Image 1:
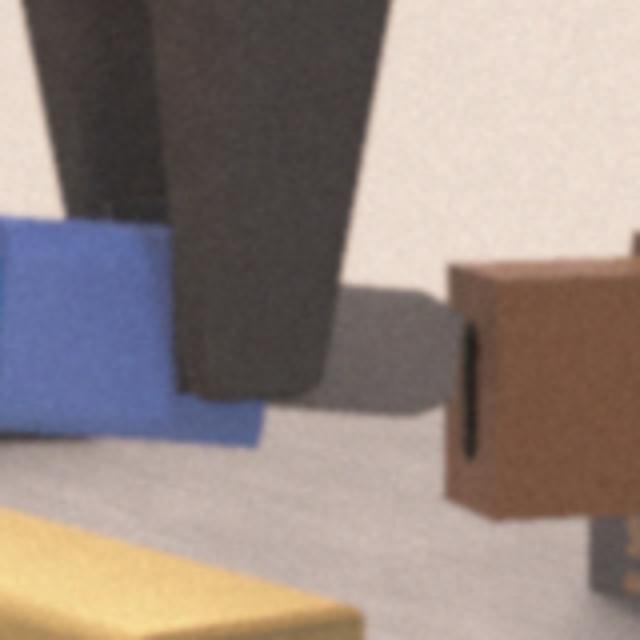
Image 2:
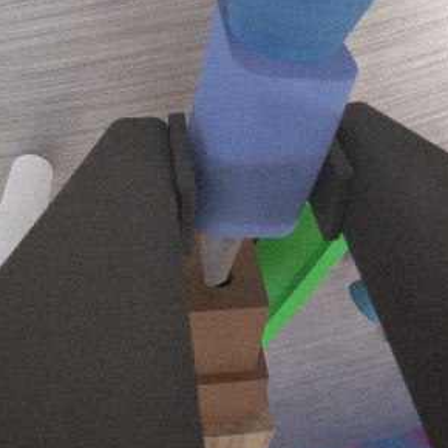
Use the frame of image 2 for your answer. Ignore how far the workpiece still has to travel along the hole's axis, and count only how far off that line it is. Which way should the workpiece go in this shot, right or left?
It should go right.

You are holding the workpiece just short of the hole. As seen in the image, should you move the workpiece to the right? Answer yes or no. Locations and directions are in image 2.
Yes

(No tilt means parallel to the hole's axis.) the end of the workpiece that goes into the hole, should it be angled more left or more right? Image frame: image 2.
right

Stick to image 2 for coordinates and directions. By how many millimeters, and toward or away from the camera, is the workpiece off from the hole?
4 mm toward the camera.

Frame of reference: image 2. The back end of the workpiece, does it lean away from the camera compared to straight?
No

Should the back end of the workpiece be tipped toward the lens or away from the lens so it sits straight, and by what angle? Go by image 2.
Away from the lens, 4°
